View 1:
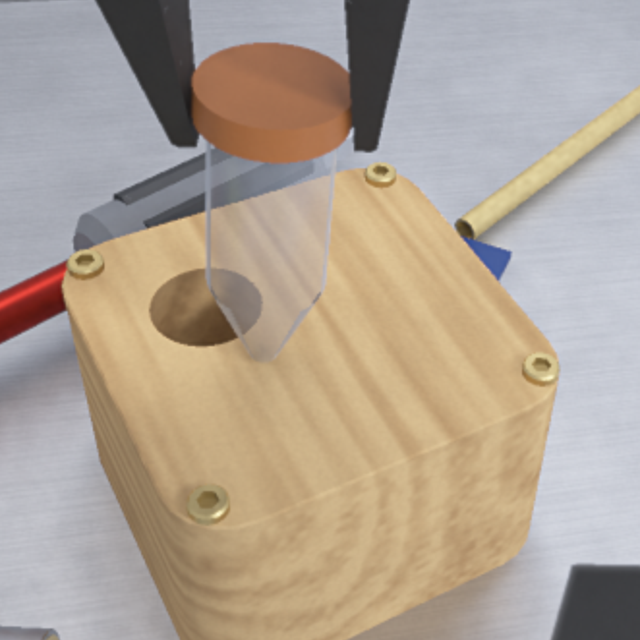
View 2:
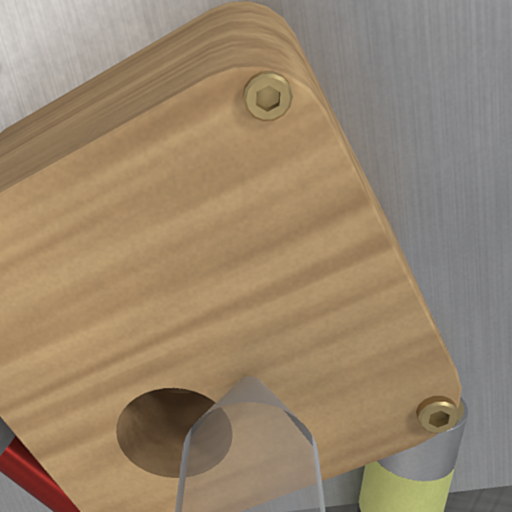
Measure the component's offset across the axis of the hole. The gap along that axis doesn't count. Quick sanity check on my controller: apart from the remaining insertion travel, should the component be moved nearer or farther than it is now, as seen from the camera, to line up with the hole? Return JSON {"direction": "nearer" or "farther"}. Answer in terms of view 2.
{"direction": "farther"}
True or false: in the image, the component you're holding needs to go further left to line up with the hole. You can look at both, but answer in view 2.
True
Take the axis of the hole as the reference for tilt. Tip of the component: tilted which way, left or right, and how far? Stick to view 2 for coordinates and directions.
3° to the right
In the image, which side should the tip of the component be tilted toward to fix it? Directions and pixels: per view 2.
Left
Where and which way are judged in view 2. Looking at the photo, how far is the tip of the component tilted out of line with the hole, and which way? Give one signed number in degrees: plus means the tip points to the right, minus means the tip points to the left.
3°
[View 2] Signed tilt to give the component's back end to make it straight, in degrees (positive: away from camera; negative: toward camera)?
+4°
